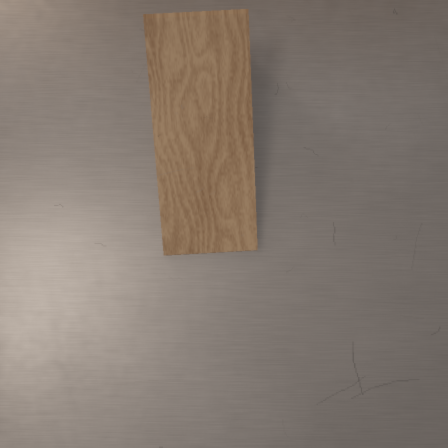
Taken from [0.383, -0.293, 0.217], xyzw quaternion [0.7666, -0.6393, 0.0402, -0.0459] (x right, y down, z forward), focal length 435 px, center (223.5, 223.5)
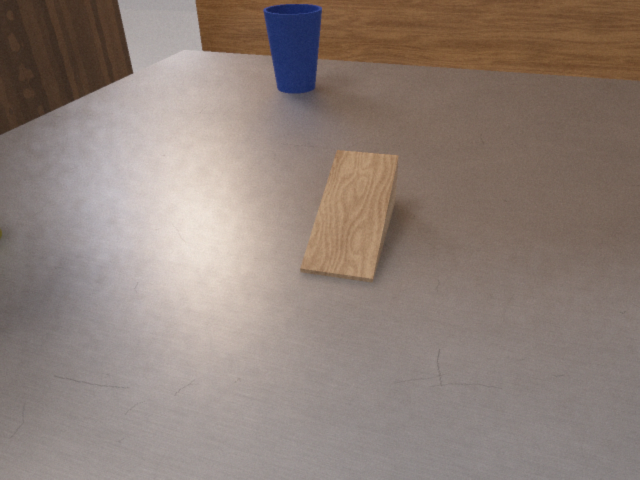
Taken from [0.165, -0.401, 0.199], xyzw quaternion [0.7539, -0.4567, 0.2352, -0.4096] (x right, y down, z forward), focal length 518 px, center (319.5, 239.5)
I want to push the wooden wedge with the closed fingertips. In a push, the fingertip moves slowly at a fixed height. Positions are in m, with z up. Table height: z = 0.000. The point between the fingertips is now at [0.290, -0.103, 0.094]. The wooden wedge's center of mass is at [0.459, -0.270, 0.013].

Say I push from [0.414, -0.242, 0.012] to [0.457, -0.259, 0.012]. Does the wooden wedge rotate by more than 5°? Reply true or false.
false
